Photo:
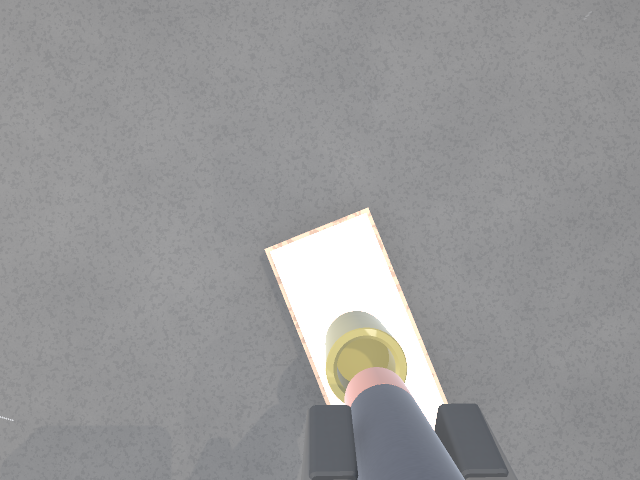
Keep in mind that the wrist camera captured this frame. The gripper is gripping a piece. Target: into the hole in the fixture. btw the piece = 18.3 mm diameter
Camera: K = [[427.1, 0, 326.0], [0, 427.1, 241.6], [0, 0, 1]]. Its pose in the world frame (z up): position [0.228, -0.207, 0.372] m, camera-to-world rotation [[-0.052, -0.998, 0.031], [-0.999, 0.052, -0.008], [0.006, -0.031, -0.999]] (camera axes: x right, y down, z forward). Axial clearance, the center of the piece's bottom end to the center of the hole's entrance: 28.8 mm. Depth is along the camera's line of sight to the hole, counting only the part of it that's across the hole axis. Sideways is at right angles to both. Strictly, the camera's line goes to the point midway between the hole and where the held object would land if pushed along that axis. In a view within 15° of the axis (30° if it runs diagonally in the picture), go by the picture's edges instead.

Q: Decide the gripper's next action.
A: It's lined up and straight, so guide it straight in.
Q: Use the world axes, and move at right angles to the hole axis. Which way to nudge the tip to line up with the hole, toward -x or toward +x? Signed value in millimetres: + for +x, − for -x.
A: 0.9
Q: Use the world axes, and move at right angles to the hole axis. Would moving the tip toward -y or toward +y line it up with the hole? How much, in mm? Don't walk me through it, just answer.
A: 0.1 mm -y
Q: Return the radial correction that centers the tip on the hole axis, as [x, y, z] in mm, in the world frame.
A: [0.9, -0.1, 0.0]
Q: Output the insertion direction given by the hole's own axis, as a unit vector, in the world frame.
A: [0.00, 0.00, -1.00]
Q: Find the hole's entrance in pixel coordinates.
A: (366, 368)
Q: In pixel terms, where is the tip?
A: (376, 398)
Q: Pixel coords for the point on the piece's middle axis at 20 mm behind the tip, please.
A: (386, 427)
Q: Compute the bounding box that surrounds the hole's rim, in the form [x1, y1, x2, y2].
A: [336, 339, 396, 398]
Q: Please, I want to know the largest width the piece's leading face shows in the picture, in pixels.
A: 65
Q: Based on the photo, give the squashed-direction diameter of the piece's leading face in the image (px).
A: 63
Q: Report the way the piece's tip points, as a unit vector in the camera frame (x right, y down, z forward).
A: [-0.01, 0.03, 1.00]
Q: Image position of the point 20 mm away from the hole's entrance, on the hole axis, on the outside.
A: (373, 386)
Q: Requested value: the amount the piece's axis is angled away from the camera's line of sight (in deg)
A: 19.6
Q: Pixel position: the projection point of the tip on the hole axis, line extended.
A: (376, 395)
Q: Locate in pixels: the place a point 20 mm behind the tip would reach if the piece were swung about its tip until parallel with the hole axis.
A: (386, 427)
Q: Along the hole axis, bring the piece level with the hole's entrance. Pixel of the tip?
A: (366, 371)
